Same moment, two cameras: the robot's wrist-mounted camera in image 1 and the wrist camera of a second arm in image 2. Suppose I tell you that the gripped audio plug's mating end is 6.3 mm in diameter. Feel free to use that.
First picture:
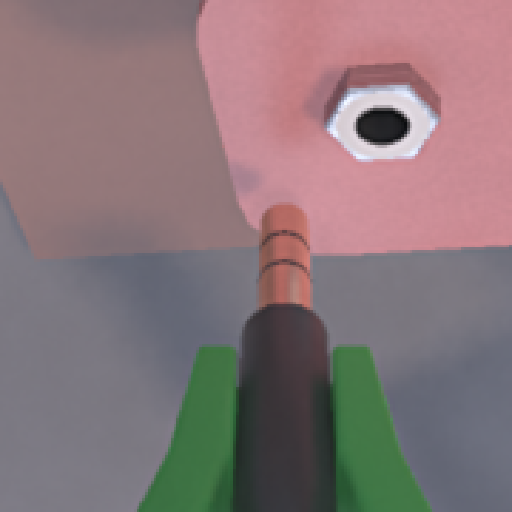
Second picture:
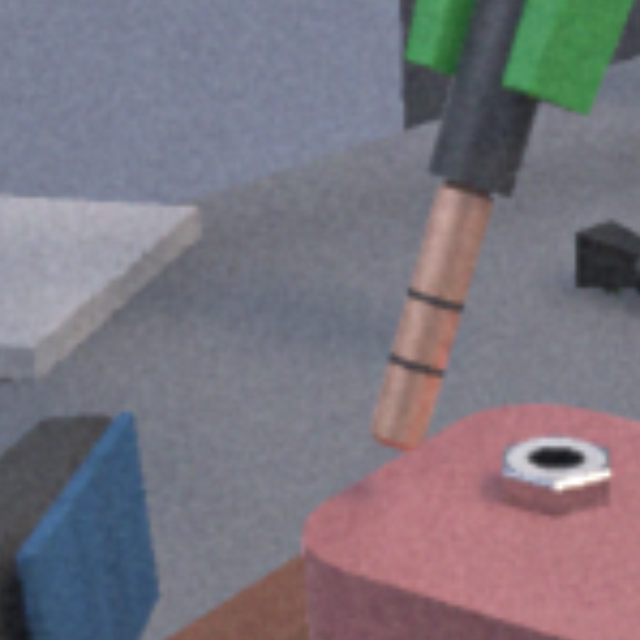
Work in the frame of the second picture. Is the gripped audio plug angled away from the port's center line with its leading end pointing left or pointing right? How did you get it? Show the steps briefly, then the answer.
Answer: Leading end at (393, 445)
30 mm back along its center line: (469, 185)
If it were straight, that would be at (384, 183)
The difference has a component of 82.1 px right
At about 9.32 px/mm, that's 82.1 / 9.32 = 8.8 mm
Its tail end leans asin(8.8 / 30) = 17° that way, so its leading end points left
Final answer: Left
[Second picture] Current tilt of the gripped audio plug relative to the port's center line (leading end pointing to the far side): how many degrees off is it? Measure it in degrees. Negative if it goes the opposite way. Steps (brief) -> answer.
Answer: If it were straight, the gripped audio plug would be seen about 66° from end-on
It's seen about 82° from end-on
Its tail end leans 82 - 66 = 16° to the far side, so its leading end points to the near side
Final answer: -16
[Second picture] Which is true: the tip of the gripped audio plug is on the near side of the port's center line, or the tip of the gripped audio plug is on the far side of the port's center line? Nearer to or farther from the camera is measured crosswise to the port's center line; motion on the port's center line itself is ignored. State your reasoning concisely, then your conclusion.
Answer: The second picture: leading end at (393, 445), port at (556, 458)
The first picture: leading end at (284, 222), port at (382, 126)
Let g be the gap along the axis, d the offset away from the second picture's camera, and s the offset to the right in the second picture
s ≈ -18.6 mm
In the second picture it looks 1.2 mm out along the axis: 0.91 g + 0.41 d + 0.02 s = 1.2
In the first picture it looks 12.3 mm out along the axis: 0.71 g - 0.55 d - 0.44 s = 12.3
Solving: g = 3.2 mm, d = -3.3 mm
Final answer: Near side
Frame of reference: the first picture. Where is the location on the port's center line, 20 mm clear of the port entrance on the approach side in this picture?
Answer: (380, 252)
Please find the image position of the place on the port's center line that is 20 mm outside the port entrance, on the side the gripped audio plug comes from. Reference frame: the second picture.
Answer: (558, 293)
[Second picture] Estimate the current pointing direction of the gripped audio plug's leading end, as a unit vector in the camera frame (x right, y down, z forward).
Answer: [-0.29, 0.94, 0.20]
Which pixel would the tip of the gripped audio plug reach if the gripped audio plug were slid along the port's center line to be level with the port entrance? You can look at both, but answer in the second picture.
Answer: (394, 471)
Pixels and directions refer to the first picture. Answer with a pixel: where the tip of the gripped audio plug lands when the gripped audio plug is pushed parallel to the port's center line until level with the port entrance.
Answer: (285, 203)
